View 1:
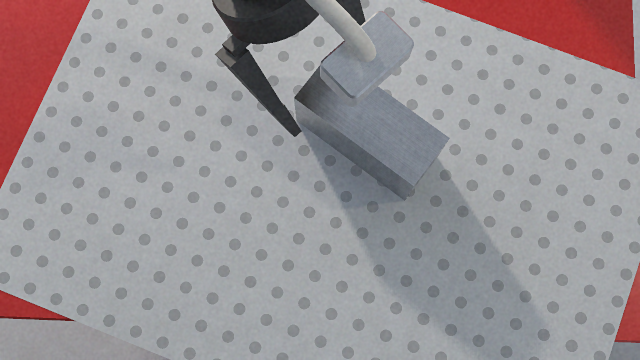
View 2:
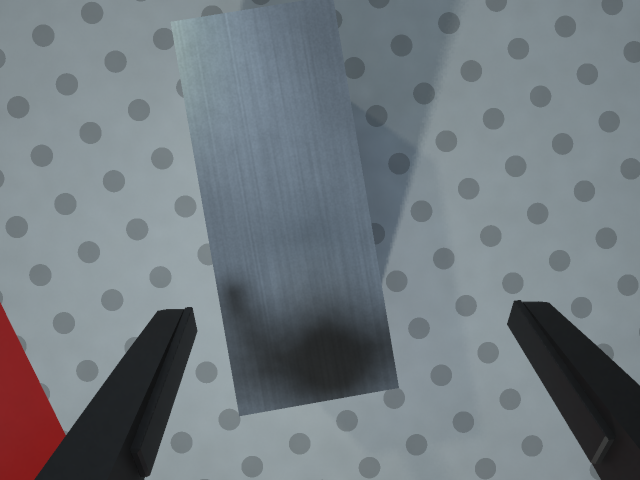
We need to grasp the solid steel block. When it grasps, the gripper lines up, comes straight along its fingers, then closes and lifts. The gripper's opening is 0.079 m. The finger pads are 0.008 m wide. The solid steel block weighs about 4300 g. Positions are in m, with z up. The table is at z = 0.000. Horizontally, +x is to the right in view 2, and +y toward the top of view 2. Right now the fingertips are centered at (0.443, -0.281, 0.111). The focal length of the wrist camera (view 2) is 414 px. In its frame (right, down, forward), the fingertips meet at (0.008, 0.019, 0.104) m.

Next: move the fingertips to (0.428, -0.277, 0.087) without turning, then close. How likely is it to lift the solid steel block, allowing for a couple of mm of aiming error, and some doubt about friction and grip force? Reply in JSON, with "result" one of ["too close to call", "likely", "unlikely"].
{"result": "unlikely"}
